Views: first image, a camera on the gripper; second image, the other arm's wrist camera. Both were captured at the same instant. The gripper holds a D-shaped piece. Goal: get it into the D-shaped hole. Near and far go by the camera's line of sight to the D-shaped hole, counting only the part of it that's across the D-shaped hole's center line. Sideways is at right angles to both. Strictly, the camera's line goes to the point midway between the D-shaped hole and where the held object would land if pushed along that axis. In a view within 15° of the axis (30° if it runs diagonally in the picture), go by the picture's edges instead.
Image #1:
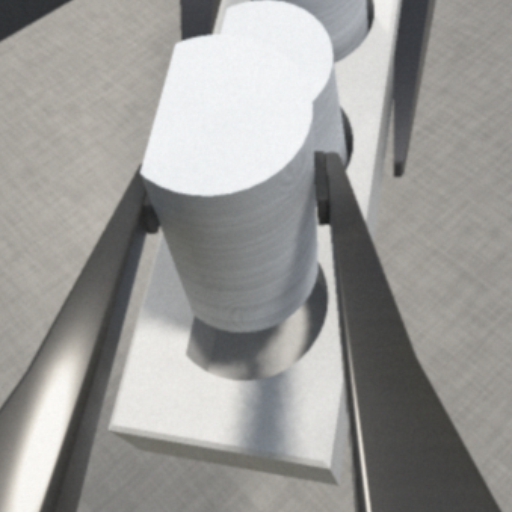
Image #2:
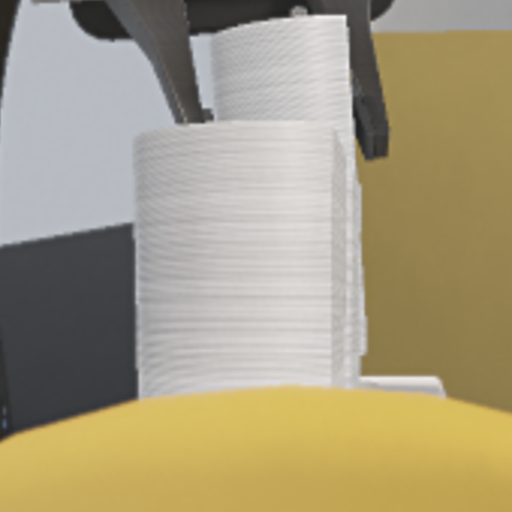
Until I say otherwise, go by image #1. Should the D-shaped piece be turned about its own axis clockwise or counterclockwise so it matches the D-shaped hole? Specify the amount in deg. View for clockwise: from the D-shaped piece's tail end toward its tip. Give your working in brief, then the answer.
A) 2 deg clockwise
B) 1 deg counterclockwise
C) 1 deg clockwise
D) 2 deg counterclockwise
Across its tip, its midline runs from (189, 256) to (302, 269)
Matched to the D-shaped hole, that would run from (190, 254) to (301, 271)
So it's rolled about 2° counterclockwise
=> A
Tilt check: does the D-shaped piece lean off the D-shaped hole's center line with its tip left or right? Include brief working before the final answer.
Tip at (245, 263)
50 mm back along its center line: (219, 139)
If it were straight, that would be at (195, 157)
The difference has a component of 29.6 px right
At about 5.75 px/mm, that's 29.6 / 5.75 = 5.1 mm
Its tail end leans asin(5.1 / 50) = 6° that way, so its tip points left
=> Left
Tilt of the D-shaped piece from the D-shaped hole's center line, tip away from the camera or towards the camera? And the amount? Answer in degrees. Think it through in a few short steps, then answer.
If it were straight, the D-shaped piece would be seen about 24° from end-on
It's seen about 26° from end-on
Its tail end leans 26 - 24 = 2° away from the camera, so its tip points towards the camera
=> Towards, 2 deg
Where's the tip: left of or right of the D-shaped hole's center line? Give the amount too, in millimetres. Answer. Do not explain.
Right, 3.2 mm
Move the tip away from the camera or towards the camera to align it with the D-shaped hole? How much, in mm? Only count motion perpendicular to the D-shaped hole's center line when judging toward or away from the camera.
Towards, 4.9 mm
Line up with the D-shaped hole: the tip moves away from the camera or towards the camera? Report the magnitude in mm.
Towards, 4.9 mm
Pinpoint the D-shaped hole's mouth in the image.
(247, 299)
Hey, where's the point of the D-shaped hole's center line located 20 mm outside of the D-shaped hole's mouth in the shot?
(231, 268)
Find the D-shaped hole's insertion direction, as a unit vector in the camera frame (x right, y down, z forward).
[0.15, 0.47, 0.87]
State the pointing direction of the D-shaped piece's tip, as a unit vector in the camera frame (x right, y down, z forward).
[0.06, 0.53, 0.84]
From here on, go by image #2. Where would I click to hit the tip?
(319, 349)
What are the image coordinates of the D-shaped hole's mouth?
(319, 386)
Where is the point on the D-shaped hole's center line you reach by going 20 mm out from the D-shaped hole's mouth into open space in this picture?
(320, 287)
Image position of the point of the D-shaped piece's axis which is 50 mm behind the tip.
(300, 82)
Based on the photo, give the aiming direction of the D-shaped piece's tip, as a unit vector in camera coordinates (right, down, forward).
[0.08, 0.97, 0.23]
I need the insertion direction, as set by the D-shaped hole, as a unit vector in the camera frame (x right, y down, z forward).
[0.00, 0.99, 0.16]
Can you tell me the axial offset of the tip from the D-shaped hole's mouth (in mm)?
7.9 mm
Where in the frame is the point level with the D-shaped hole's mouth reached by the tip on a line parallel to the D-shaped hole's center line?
(319, 388)
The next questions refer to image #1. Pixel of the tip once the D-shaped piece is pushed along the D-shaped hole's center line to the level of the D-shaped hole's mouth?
(251, 275)
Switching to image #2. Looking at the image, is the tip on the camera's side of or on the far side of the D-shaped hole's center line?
Camera's side
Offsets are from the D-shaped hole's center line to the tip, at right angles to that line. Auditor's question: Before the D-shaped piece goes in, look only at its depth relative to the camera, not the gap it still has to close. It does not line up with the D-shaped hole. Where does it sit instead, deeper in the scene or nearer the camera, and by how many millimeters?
Nearer the camera, 5.9 mm
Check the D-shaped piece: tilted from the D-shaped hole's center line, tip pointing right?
Yes
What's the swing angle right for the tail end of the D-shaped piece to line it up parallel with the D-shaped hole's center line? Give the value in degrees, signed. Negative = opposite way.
4
